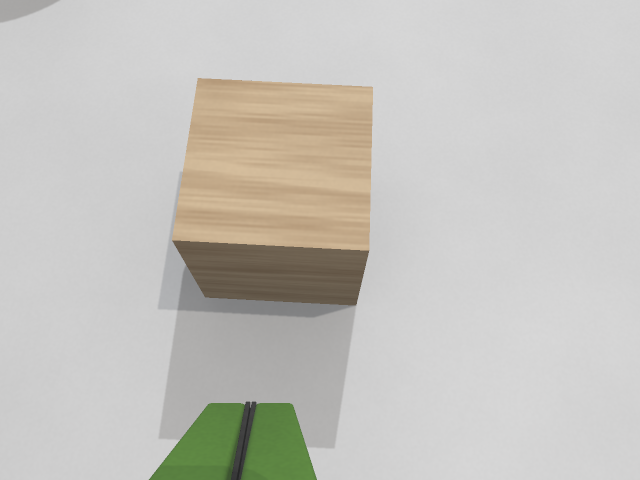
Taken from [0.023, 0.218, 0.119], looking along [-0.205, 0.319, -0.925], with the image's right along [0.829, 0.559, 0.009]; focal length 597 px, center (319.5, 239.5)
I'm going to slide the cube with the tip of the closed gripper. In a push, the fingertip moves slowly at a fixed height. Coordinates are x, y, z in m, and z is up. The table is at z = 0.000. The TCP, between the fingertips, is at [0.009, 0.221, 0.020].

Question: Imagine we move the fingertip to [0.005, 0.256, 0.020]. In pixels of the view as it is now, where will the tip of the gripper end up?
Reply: [346, 234]

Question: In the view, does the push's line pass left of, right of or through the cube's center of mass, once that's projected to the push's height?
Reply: Right of it

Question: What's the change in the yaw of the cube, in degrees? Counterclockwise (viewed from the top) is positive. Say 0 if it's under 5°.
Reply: 18

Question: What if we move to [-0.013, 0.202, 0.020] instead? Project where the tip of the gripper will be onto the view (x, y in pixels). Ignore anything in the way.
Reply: [66, 436]

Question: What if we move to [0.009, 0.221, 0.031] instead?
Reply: [244, 406]

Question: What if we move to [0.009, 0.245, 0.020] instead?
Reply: [335, 293]

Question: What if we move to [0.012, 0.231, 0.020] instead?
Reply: [298, 372]
